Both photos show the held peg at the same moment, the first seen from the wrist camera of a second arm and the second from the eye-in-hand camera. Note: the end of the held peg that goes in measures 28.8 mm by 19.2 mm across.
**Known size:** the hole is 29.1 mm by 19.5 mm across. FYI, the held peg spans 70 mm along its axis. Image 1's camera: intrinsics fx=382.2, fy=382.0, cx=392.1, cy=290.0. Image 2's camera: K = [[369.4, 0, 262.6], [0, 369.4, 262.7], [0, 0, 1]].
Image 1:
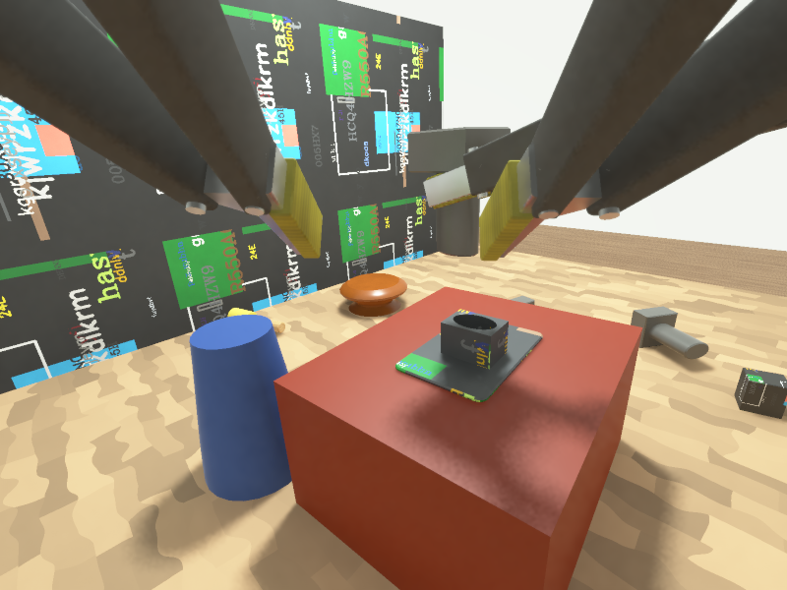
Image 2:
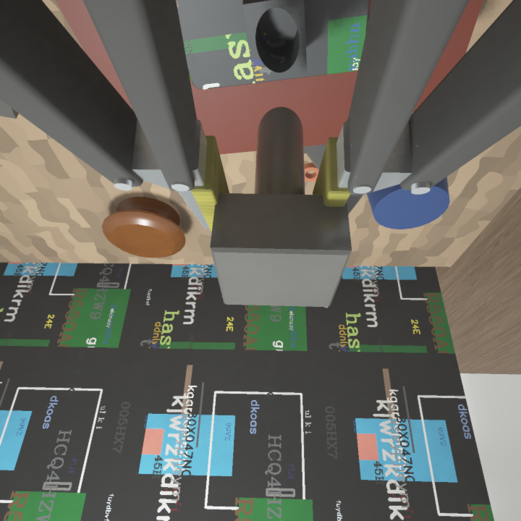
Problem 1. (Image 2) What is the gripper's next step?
Roll the held peg 8 degrees counterclockwise, as seen from its back end. Move the held peg 1.3 mm left and 13.2 mm towards the camera. Then slide it straight in.

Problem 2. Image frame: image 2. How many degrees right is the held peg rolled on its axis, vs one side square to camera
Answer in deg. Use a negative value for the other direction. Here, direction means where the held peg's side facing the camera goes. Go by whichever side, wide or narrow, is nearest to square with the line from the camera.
1

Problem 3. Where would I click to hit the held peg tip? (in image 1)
(457, 252)

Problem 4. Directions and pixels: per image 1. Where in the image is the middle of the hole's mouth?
(474, 321)

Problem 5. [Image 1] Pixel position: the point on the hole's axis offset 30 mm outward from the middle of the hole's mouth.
(475, 277)

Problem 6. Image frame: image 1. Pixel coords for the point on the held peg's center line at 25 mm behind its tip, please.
(457, 211)

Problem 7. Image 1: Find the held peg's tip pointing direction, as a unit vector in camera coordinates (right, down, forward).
[0.05, 0.94, 0.34]

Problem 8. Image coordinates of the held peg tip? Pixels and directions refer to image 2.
(280, 134)

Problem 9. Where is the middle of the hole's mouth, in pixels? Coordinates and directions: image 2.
(277, 42)

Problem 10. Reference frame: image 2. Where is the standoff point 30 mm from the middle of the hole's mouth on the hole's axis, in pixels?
(277, 85)

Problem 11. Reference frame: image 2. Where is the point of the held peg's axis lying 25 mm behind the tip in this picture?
(279, 179)

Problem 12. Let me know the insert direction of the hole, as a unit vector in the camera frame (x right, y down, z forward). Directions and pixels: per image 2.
[0.02, -0.87, 0.49]

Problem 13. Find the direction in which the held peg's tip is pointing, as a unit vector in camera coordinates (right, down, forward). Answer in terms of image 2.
[0.03, -0.87, 0.49]

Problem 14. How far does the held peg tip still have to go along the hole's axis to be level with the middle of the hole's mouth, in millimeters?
43.8 mm

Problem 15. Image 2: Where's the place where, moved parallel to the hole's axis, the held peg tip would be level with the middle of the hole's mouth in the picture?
(280, 70)

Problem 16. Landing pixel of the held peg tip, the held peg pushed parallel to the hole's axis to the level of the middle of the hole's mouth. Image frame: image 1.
(456, 316)

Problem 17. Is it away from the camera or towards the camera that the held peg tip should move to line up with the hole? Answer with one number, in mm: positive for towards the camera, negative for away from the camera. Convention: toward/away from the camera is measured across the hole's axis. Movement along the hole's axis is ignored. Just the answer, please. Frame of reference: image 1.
6.5

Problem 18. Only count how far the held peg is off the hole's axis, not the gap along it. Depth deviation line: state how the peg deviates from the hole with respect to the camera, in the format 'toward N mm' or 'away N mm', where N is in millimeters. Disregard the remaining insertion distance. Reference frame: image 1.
away 6.5 mm
